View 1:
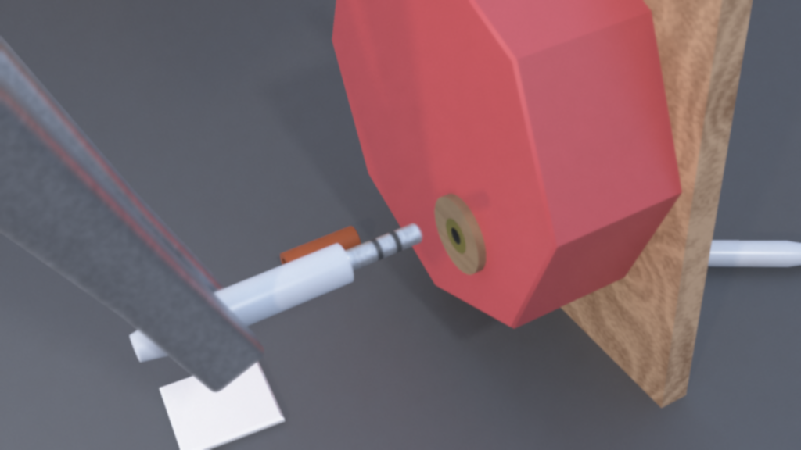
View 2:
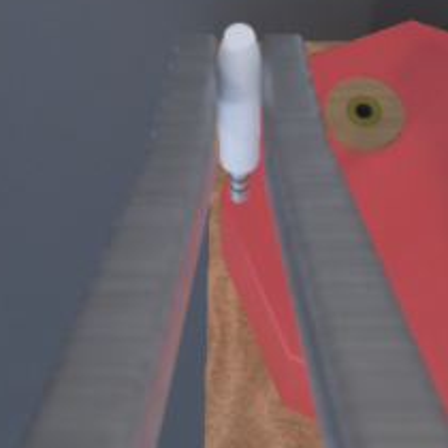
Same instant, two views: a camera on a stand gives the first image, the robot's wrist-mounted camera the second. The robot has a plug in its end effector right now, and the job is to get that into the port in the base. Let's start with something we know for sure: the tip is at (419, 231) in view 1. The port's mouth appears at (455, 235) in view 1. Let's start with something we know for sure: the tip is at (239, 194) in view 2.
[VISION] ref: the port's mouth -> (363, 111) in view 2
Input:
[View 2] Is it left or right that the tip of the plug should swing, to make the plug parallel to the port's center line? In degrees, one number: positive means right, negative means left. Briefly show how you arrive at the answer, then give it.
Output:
Tip at (239, 194)
30 mm back along its center line: (239, 106)
If it were straight, that would be at (239, 106)
The difference has a component of 0.0 px left
At about 6.26 px/mm, that's 0.0 / 6.26 = 0.0 mm
Its back end leans asin(0.0 / 30) = 0° that way
Answer: 0
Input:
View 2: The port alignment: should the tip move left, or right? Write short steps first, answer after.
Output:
Tip at (239, 194), port at (363, 111)
Gap along the axis ≈ 22.9 mm
Pushed straight in, it lands at (239, 248)
Its miss has a component of 109.6 px left
Scale that way ≈ 4.79 px/mm
Offset = 109.6 / 4.79 = 22.9 mm
Answer: right
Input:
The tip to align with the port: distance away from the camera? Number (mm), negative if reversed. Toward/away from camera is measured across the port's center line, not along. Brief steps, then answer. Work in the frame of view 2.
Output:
View 2: tip at (239, 194), port at (363, 111)
View 1: tip at (419, 231), port at (455, 235)
Let g be the gap along the axis, d the offset away from view 2's camera, and s the offset to the right in view 2
s ≈ -22.9 mm
In view 2 it looks -19.1 mm out along the axis: 0.53 g + 0.84 d + 0.08 s = -19.1
In view 1 it looks 5.4 mm out along the axis: 0.92 g + 0.3 d + 0.23 s = 5.4
Solving: g = 23.0 mm, d = -35.1 mm
Answer: 35.1
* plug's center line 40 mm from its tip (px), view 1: (192, 324)
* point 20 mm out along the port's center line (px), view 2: (372, 59)
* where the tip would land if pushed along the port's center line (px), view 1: (533, 185)
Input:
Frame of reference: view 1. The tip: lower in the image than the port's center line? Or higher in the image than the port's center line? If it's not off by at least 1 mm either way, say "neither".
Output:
higher
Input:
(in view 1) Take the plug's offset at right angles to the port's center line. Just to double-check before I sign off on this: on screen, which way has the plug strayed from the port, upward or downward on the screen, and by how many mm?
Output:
Upward, 3.3 mm
